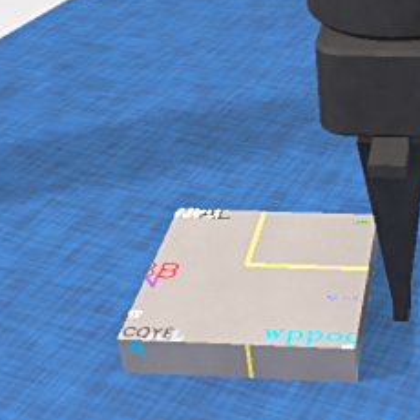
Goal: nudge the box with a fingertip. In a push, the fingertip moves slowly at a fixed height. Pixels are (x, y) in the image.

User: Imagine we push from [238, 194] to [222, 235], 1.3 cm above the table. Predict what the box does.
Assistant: It slides, and turns counterclockwise by about 10° (seen from above).
